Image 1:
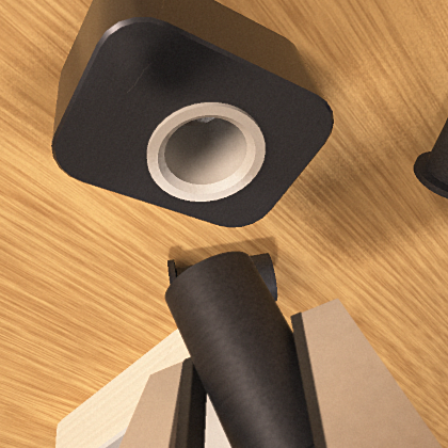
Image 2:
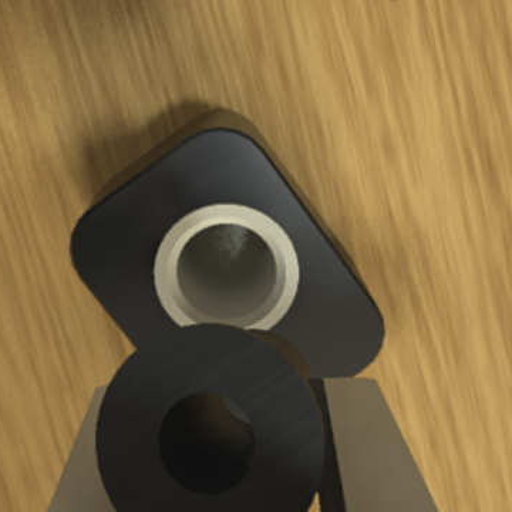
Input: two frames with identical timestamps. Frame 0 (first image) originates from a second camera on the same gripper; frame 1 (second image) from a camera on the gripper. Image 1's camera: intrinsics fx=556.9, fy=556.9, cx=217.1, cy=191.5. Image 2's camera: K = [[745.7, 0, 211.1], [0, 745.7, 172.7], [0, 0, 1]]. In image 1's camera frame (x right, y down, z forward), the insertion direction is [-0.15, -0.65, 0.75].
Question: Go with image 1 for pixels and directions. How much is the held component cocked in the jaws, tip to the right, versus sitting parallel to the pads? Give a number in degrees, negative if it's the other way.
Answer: -9
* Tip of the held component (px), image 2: x=254, y=388
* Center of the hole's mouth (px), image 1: x=207, y=156
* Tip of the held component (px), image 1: x=208, y=280
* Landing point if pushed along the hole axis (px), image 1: x=185, y=152
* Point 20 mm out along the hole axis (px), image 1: x=222, y=222
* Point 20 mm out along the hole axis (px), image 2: x=227, y=319
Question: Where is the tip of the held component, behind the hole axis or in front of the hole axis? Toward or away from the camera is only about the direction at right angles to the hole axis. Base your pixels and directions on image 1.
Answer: In front
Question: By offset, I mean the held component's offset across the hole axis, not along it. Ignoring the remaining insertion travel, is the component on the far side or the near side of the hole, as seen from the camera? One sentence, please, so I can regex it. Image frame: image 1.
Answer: It is on the near side.
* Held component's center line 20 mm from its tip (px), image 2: x=228, y=418
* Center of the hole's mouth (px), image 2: x=226, y=274
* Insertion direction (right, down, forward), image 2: [0.02, -0.20, 0.98]
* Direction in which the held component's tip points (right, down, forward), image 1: [-0.43, -0.74, 0.51]
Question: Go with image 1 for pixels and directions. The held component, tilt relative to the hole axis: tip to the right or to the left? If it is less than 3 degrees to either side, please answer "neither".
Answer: Left
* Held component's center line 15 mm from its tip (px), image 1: x=251, y=364
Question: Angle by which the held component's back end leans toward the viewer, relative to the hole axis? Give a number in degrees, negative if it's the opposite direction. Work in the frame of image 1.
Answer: -16
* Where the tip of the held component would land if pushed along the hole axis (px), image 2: x=246, y=293
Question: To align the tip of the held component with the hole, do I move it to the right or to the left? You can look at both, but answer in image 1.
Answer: Right
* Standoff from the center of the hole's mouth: 34.5 mm
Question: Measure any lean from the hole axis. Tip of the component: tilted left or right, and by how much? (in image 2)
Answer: Right by 9°
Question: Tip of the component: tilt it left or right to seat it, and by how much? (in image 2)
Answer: Left by 9°
